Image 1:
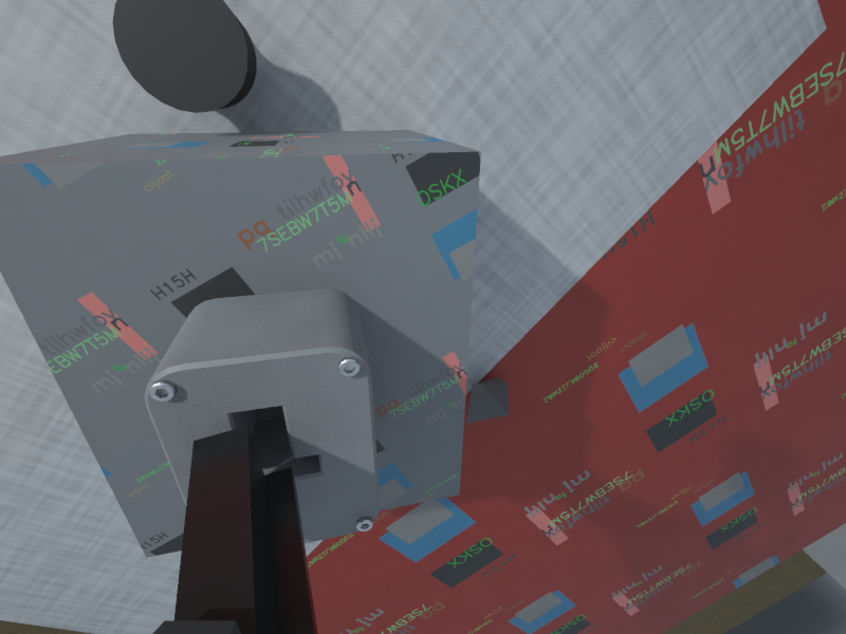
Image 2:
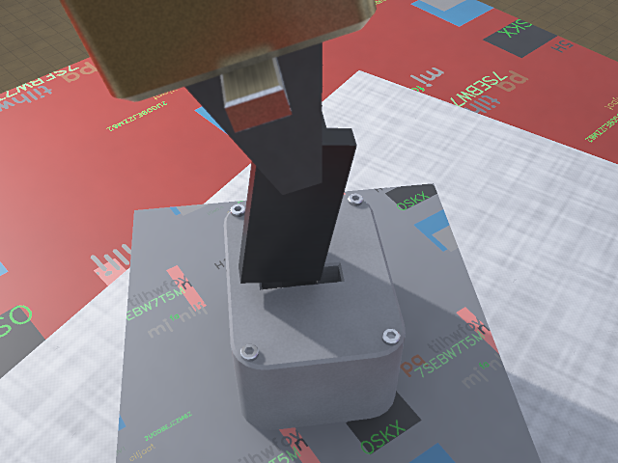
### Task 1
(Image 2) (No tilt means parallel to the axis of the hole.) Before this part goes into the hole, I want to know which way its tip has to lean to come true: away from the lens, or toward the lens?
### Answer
Toward the lens
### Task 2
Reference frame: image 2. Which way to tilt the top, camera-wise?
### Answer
Away from the camera.
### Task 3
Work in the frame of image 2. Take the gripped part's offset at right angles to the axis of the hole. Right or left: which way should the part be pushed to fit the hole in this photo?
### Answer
It should be pushed to the right.
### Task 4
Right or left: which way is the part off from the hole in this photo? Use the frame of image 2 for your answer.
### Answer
It's off to the left.
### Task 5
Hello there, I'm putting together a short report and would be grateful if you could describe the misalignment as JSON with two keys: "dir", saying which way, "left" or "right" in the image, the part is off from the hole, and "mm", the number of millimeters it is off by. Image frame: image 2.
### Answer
{"dir": "left", "mm": 7.2}
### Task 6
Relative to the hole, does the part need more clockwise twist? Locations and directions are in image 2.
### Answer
Yes.
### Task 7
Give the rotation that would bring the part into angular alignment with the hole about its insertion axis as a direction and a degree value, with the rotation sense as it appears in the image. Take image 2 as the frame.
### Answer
clockwise 2.3 deg
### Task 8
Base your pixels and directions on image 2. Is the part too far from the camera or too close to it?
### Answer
Too close to the camera, by 1.5 mm.
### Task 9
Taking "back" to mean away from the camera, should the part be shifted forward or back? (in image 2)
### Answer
back
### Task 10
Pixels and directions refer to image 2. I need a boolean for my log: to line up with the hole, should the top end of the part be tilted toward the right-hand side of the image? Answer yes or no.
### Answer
no
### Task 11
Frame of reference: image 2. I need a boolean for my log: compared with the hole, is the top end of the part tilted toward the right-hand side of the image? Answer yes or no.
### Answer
yes
